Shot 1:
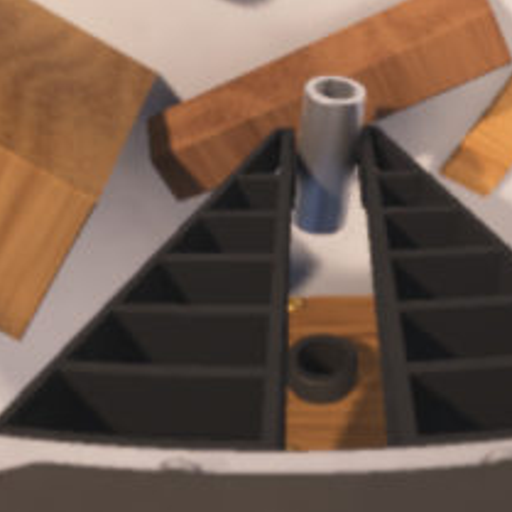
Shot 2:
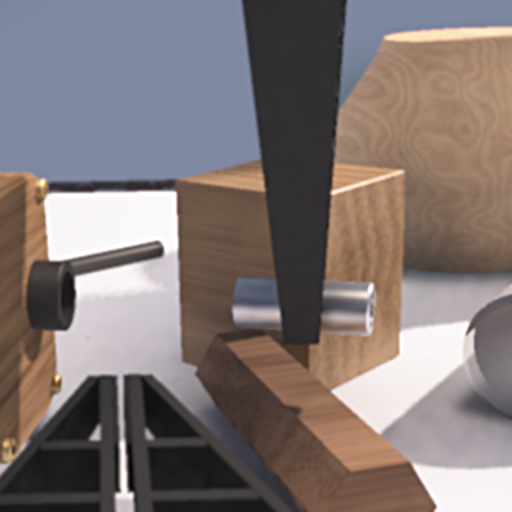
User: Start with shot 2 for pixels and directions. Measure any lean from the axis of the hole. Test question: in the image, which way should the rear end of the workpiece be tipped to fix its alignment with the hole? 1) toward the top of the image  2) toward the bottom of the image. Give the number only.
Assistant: 1

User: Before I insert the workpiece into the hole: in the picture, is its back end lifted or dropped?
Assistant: Dropped

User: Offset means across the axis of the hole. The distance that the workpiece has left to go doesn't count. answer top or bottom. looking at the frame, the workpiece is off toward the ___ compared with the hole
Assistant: bottom

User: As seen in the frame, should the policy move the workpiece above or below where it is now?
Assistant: Above

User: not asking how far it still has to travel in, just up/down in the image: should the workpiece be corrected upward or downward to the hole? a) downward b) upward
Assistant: b

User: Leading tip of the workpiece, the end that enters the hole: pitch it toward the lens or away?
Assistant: Toward the lens
